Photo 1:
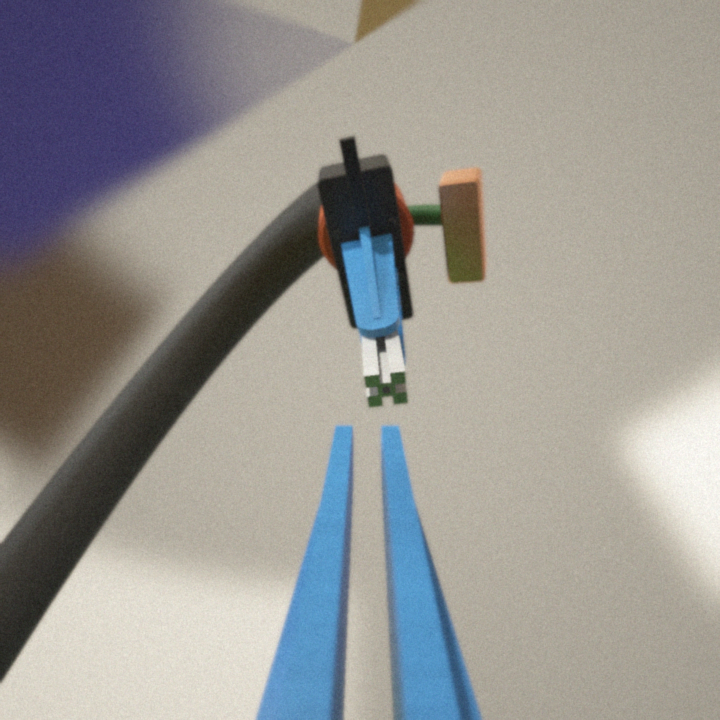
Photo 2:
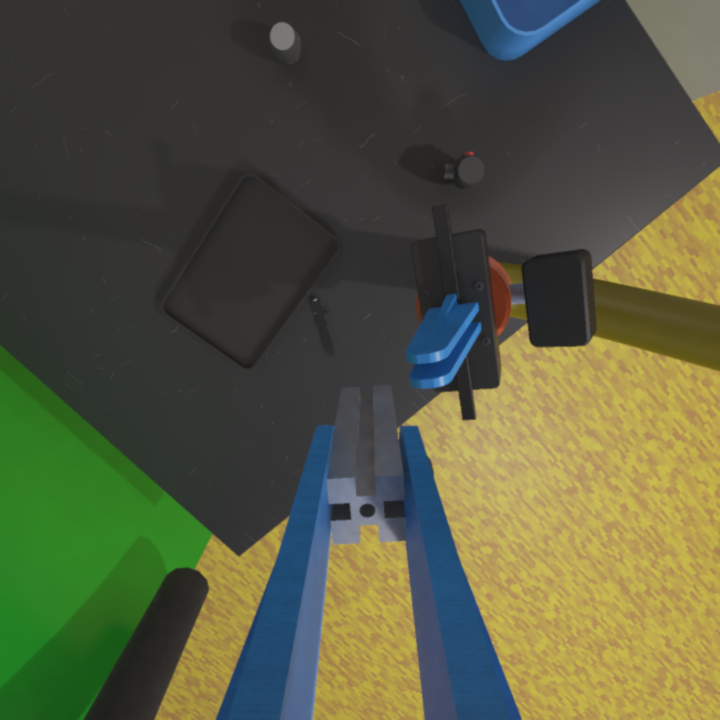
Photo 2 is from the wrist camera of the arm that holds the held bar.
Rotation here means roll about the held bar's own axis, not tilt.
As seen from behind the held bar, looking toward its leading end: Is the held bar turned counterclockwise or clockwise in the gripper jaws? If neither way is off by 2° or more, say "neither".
counterclockwise
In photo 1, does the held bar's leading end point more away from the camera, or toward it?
toward
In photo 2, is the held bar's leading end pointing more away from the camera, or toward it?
away
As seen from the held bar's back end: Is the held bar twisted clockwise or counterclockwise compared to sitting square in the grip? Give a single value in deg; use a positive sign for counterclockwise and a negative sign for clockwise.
4
